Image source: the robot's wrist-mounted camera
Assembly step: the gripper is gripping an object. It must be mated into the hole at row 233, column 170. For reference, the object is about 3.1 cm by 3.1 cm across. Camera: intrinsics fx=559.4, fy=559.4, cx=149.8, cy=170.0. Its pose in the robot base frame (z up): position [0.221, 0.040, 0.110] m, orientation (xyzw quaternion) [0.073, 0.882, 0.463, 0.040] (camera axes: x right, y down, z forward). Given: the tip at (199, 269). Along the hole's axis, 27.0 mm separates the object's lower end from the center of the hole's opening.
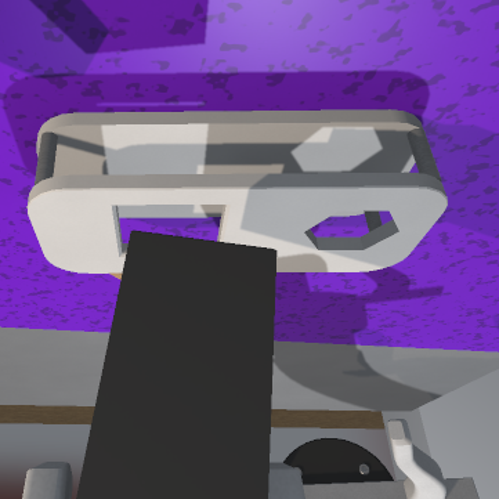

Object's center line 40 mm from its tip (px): (176, 456)
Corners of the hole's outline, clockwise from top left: (115, 206), (226, 206), (217, 255), (122, 256)
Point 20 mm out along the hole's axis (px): (171, 294)
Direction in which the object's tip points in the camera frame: [0.16, -0.81, 0.56]
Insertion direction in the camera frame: [0.00, -0.82, 0.57]
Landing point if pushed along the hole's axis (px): (194, 174)
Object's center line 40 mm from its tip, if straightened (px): (208, 459)
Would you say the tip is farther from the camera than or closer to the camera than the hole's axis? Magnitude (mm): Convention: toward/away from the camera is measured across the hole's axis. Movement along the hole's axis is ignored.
Closer, 32 mm
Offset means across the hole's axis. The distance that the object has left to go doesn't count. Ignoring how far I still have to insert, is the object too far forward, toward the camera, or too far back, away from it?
It's too far forward.
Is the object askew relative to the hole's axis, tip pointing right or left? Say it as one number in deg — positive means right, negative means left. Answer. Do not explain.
9
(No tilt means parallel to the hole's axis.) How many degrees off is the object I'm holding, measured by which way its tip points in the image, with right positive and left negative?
9°
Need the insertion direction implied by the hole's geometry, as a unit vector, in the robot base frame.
[0.00, 0.00, -1.00]
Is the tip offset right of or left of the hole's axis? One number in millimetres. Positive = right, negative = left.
7
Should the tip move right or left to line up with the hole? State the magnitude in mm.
Left, 7 mm
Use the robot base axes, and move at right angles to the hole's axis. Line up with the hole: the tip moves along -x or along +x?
+x
